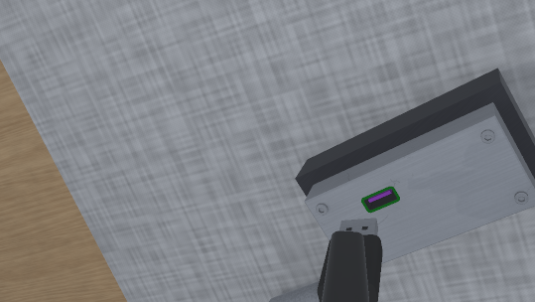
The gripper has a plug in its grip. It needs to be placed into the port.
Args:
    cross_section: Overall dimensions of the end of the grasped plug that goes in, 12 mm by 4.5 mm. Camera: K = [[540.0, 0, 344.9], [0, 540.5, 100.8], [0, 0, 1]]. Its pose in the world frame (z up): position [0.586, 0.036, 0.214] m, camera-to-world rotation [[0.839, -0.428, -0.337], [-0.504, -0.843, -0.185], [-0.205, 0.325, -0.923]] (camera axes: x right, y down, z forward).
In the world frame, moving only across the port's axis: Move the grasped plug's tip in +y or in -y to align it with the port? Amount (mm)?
-y, 5.6 mm

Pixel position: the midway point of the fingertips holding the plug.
[345, 267]

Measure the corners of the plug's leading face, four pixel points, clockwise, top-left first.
[341, 220], [376, 217], [378, 228], [343, 231]

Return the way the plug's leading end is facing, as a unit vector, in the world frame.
[-0.05, 0.08, -1.00]

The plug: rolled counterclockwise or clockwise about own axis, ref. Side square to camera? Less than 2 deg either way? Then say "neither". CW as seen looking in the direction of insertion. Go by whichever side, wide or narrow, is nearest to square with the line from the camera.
counterclockwise

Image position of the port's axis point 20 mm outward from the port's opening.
[372, 228]

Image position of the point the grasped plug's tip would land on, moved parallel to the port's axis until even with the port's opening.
[372, 188]

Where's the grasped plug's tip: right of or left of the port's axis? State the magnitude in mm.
left, 4.3 mm

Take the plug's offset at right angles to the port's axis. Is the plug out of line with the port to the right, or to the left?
left

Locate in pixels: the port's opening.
[380, 199]

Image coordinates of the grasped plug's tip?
[359, 224]

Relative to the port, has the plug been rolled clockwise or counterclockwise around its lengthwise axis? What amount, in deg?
clockwise, 21 deg

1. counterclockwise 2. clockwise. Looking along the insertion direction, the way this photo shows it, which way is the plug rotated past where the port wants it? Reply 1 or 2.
2

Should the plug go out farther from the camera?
Yes

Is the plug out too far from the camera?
No

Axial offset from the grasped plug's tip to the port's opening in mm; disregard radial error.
25.7 mm

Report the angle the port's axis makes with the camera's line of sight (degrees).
31 deg

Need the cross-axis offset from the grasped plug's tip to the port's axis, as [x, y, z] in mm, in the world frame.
[0.5, -5.6, 0.0]

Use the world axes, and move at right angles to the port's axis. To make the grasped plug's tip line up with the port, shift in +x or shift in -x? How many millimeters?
+x, 0.5 mm

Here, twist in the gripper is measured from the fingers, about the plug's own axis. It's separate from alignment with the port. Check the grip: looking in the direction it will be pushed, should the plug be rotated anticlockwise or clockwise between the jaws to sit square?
It should be rotated clockwise between the jaws.

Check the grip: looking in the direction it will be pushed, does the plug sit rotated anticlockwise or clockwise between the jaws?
It sits rotated anticlockwise between the jaws.

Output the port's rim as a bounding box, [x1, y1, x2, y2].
[363, 188, 397, 210]

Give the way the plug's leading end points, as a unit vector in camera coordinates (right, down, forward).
[0.13, -0.37, 0.92]
